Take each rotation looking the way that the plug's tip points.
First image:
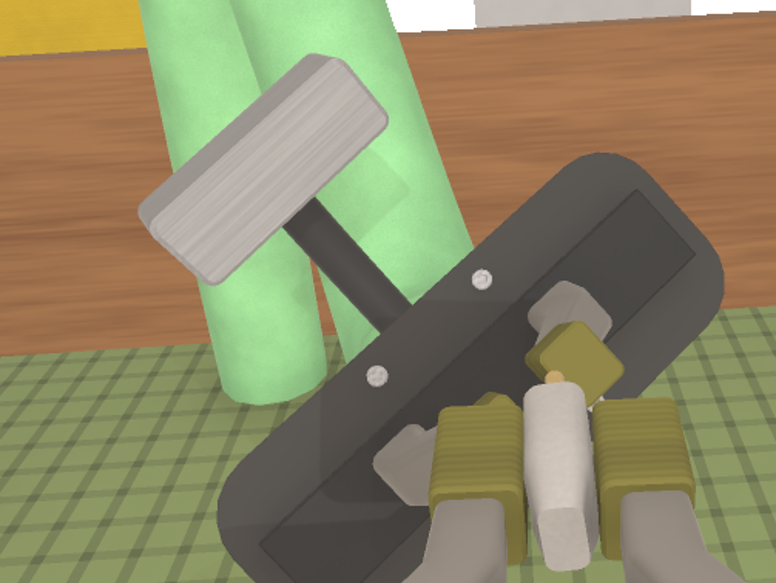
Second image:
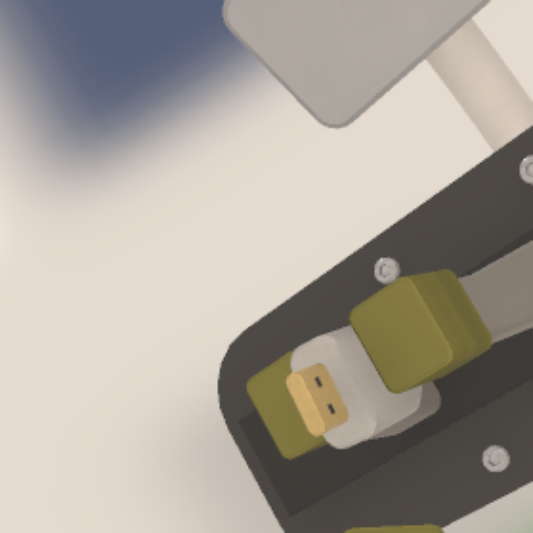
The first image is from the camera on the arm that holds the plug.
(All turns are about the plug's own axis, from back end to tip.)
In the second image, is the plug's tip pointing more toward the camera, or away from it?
toward
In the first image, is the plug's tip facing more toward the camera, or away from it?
away
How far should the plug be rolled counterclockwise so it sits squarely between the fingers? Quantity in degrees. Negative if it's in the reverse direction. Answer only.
-5
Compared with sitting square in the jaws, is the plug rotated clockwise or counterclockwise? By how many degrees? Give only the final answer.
5° counterclockwise
